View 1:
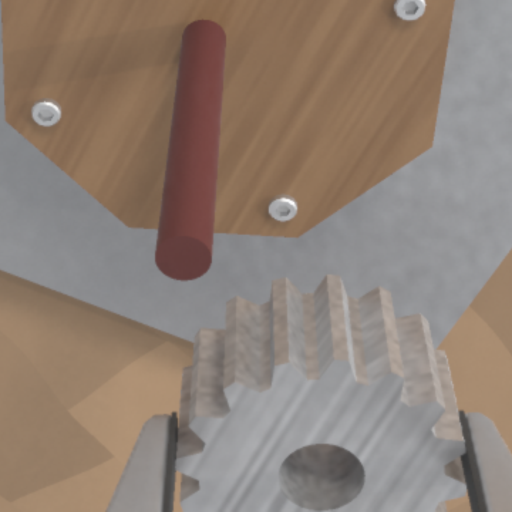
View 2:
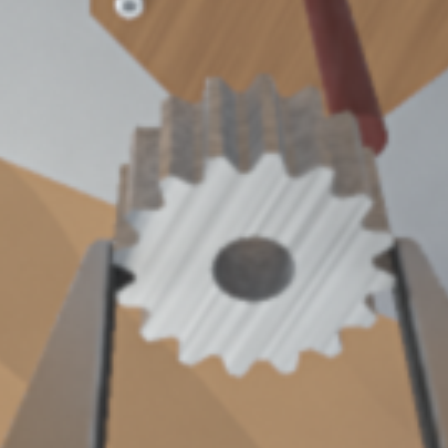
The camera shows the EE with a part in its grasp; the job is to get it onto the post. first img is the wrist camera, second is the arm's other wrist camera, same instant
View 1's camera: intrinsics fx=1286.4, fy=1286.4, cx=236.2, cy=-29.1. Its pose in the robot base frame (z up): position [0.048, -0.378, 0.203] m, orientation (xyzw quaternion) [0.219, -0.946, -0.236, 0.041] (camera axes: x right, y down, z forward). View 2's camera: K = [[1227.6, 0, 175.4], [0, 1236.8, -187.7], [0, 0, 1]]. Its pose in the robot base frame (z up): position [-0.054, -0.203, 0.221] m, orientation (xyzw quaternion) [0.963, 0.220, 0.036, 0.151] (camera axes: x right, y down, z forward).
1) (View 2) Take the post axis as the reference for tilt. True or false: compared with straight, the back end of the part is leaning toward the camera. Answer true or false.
false

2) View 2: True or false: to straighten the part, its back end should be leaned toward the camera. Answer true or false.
true

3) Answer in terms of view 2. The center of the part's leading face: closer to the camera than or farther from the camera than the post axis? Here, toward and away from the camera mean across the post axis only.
Closer

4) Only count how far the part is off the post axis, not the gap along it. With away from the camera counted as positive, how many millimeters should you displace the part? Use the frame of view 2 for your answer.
7.6 mm

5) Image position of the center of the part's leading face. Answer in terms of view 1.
[315, 385]

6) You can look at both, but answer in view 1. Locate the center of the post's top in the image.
[183, 258]

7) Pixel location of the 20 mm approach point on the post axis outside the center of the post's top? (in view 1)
[172, 374]

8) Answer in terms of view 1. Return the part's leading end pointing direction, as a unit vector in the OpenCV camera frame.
[0.01, -0.39, 0.92]

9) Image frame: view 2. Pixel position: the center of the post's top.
[361, 138]

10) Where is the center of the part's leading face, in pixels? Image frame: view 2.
[247, 182]

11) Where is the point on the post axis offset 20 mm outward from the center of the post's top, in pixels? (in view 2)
[385, 231]

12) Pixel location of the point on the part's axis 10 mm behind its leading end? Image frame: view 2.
[251, 240]

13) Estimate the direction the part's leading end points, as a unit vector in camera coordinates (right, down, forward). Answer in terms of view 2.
[0.01, -0.39, 0.92]

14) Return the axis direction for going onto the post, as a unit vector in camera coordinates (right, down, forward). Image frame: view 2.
[0.00, -0.31, 0.95]

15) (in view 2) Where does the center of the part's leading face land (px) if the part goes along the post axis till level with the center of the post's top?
[240, 108]

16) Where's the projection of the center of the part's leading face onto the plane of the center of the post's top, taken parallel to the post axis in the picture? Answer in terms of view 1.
[311, 288]

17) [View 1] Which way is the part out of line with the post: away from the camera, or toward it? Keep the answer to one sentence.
It is out of line away from the camera.
